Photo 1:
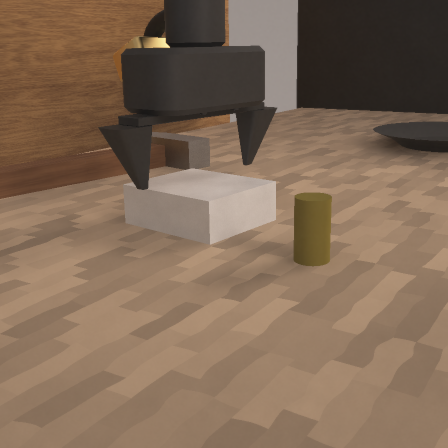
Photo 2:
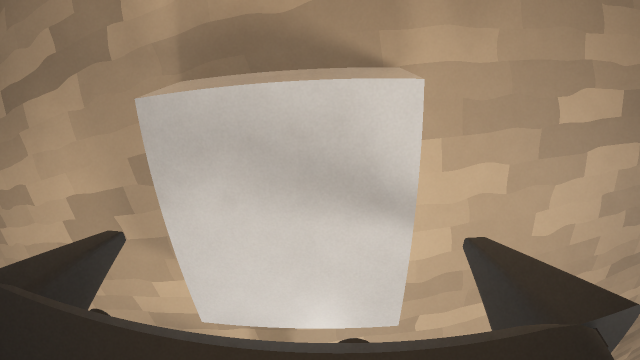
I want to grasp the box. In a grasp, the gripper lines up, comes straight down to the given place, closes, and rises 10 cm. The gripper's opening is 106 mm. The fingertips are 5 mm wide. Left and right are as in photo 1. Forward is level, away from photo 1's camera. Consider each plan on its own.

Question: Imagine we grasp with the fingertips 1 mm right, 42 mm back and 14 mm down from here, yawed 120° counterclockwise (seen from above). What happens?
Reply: It slips out as the fingers close.

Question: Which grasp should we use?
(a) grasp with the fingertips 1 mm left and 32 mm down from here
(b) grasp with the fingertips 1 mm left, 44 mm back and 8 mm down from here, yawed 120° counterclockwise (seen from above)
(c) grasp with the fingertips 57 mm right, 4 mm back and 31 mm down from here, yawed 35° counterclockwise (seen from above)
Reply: (a)

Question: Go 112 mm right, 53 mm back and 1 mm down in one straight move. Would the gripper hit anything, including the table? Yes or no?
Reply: Yes

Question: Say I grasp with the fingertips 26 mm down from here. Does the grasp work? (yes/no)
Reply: yes

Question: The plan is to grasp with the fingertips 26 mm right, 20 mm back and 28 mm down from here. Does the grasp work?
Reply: Yes.

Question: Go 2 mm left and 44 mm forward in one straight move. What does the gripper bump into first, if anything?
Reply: Nothing

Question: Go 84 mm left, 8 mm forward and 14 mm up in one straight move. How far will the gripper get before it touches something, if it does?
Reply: All the way
